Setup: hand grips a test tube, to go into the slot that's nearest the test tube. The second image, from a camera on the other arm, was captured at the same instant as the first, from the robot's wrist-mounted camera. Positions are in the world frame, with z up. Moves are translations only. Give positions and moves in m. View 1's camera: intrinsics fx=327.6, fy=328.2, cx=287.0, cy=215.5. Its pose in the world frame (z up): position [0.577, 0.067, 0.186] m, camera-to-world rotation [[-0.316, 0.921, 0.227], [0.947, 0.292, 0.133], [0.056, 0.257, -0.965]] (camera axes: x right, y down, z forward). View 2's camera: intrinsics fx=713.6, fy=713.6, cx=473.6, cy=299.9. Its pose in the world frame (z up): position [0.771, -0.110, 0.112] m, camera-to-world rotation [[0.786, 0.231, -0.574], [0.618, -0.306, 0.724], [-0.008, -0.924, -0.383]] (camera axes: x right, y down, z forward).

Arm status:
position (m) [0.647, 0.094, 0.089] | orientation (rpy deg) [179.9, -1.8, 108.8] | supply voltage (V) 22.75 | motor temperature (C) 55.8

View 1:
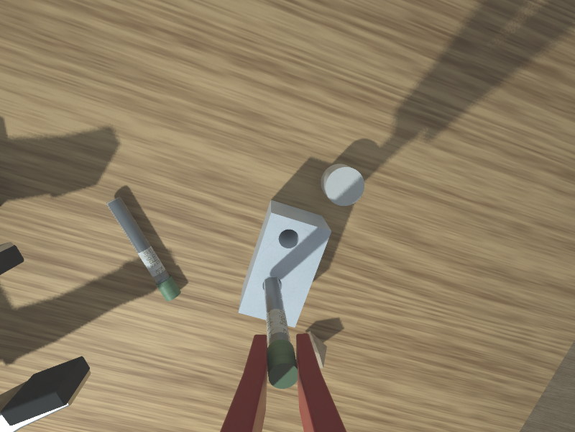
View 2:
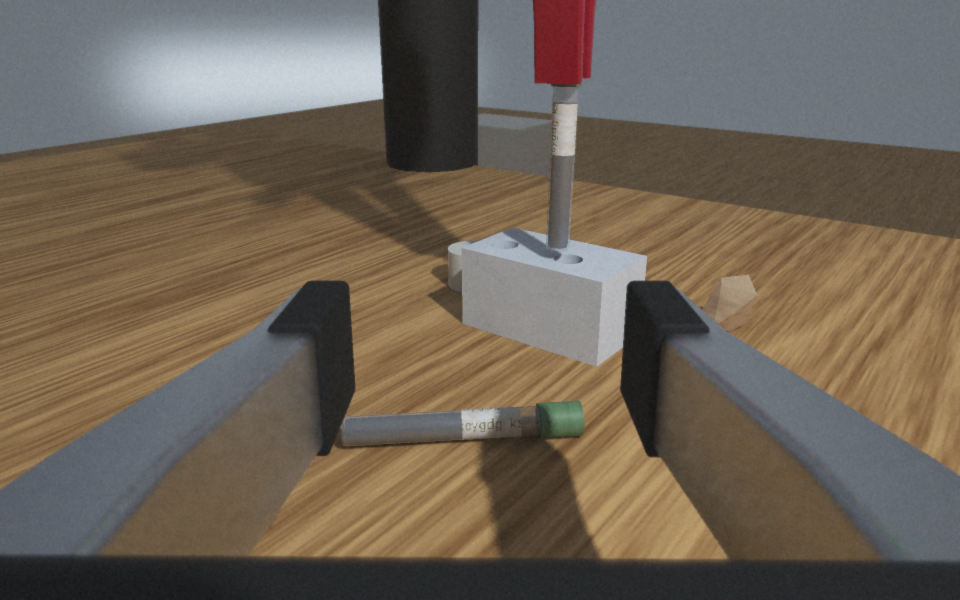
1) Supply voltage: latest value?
22.75 V

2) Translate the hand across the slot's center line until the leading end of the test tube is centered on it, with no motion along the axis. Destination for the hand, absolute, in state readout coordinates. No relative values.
[0.651, 0.096, 0.089]
